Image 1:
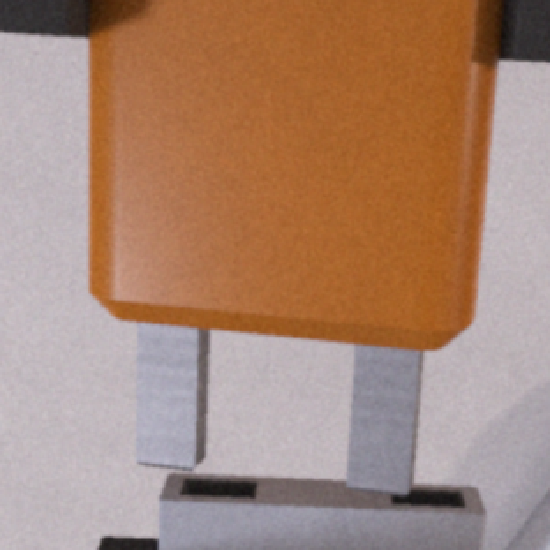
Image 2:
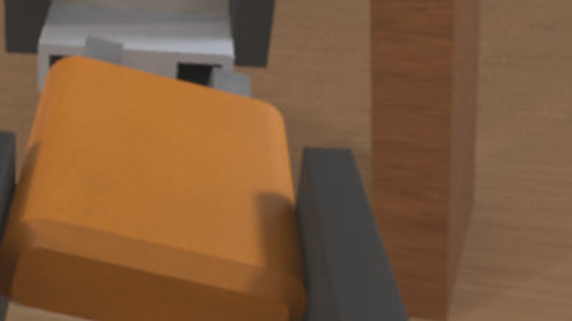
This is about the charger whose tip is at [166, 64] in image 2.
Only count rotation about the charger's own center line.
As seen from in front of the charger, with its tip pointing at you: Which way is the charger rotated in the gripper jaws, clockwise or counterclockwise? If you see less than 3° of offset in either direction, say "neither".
Counterclockwise
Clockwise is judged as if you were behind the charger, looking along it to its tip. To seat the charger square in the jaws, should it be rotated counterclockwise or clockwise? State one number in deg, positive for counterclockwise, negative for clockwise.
+12
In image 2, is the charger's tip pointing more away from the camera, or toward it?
Away
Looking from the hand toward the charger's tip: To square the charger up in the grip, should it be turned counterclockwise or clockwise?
Counterclockwise
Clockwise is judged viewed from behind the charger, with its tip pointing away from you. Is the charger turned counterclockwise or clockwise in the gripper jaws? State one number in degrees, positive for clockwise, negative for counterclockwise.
+12
